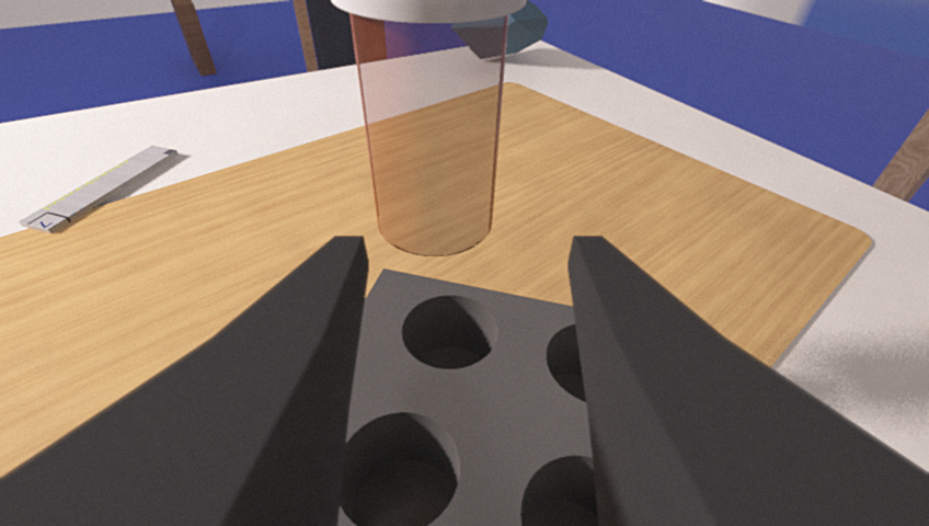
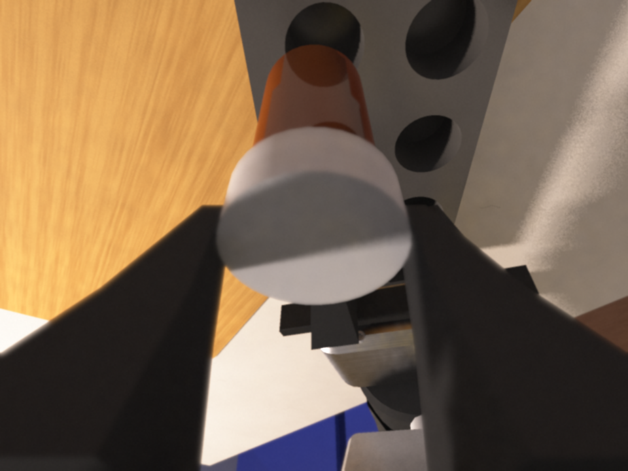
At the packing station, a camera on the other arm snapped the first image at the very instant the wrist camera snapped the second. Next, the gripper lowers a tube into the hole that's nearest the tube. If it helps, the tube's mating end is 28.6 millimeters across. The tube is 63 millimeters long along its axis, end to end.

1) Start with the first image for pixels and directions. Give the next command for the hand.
Shift the tube 4 mm to the right and 2 mm nearer to the camera. Then push it straight in.
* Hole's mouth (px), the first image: (449, 329)
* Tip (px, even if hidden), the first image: (435, 222)
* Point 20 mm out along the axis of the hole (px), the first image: (450, 283)
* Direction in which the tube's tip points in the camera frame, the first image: [-0.03, 0.73, 0.68]
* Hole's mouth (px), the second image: (324, 47)
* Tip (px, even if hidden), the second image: (313, 94)
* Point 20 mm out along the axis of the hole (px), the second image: (325, 69)
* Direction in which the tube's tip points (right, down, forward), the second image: [0.00, -0.71, 0.70]
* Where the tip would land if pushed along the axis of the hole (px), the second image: (313, 47)
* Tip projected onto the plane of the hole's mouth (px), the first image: (438, 325)
